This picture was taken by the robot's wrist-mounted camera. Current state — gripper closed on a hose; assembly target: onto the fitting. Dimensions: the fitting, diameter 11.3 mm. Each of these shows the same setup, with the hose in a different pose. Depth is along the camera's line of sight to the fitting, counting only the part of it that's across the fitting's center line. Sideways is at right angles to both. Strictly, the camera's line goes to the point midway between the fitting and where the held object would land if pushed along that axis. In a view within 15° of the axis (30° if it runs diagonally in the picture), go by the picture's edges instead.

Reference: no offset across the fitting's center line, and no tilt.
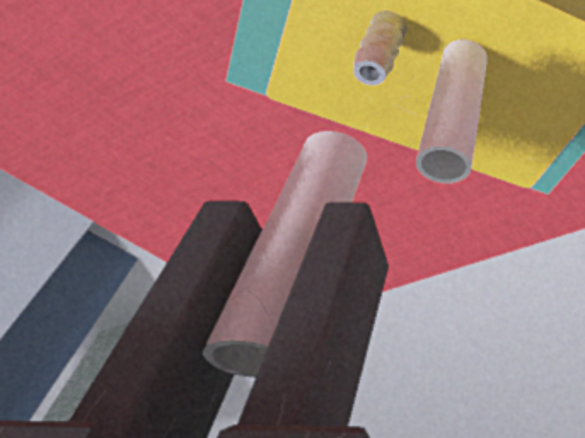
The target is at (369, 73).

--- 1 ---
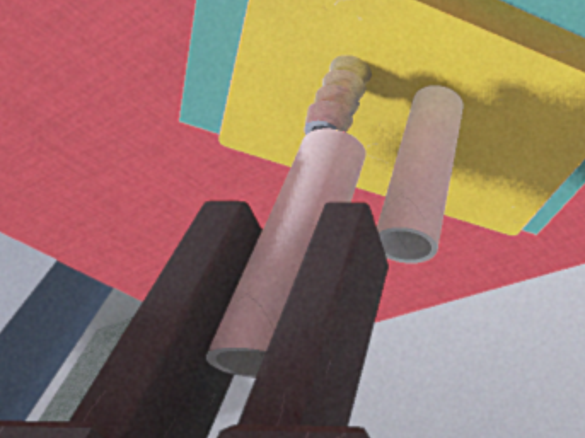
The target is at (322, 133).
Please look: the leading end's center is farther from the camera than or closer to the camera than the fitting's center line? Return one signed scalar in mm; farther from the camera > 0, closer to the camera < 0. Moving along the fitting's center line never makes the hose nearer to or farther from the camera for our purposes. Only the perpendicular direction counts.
-3.1
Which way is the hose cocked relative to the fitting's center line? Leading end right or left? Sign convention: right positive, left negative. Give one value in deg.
-1

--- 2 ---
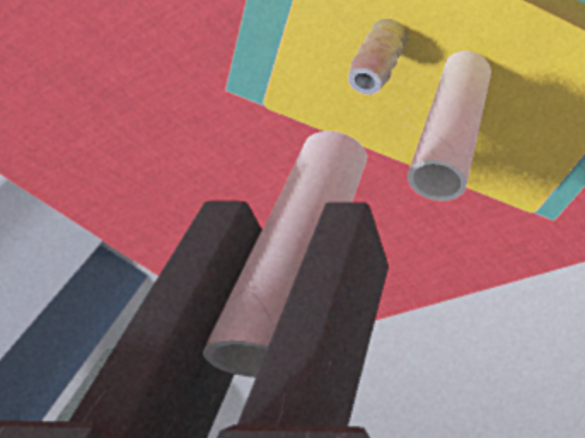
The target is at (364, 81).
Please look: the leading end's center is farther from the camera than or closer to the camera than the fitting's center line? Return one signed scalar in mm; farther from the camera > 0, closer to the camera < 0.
3.4
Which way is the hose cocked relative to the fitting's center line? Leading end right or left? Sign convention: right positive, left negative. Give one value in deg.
-4

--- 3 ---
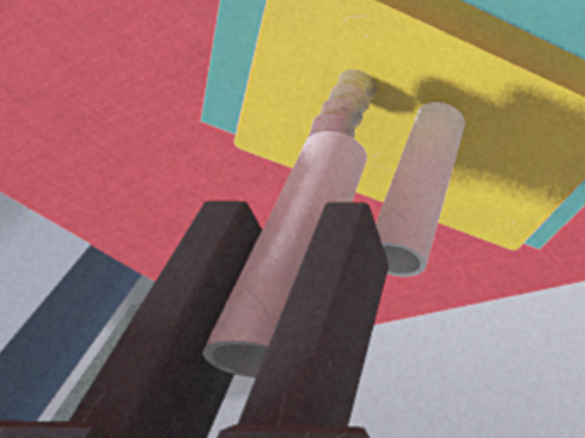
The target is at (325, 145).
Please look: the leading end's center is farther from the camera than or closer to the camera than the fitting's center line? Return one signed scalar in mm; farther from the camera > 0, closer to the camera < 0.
-8.6
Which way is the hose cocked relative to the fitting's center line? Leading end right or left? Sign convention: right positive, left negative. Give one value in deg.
-3

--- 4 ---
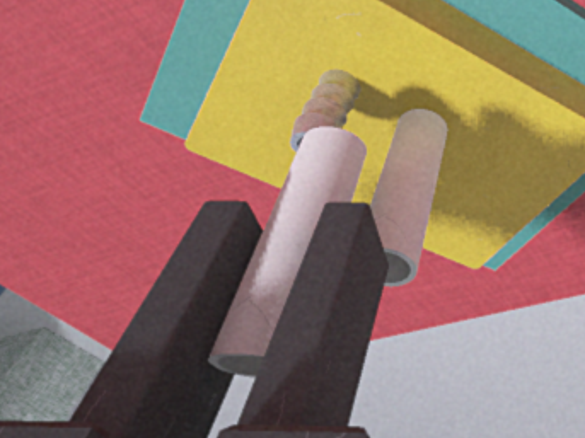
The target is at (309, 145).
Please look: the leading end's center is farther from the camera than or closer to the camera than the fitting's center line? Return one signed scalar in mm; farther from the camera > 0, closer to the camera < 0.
-6.6
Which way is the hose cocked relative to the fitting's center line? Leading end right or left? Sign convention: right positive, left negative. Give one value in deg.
-4

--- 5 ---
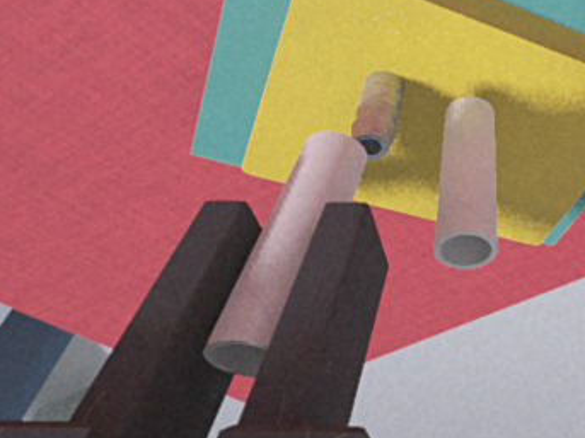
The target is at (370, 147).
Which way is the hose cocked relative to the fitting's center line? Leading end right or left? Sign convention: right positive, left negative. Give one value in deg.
4

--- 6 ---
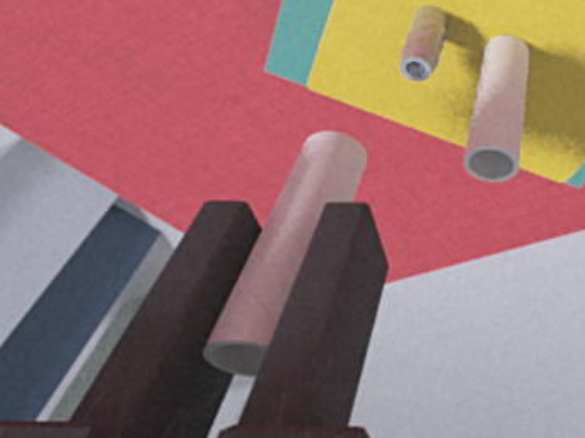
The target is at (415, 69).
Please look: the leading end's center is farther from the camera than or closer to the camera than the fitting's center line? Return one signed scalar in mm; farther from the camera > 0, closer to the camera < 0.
5.5
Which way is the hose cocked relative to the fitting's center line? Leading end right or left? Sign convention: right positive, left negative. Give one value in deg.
-1

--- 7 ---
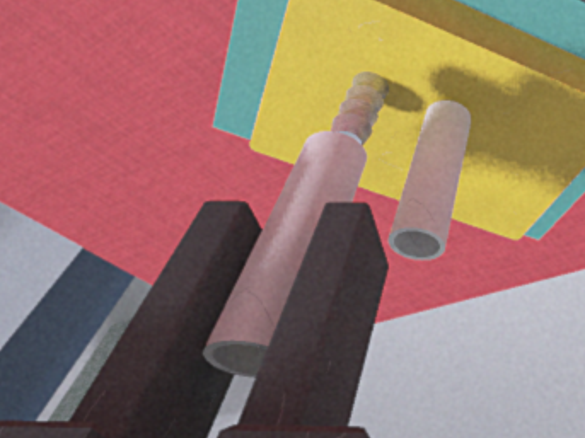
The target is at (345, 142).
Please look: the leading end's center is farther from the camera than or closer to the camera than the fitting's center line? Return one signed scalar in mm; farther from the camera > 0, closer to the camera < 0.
-14.0
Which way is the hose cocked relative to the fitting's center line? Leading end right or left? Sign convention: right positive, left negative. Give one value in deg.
-1
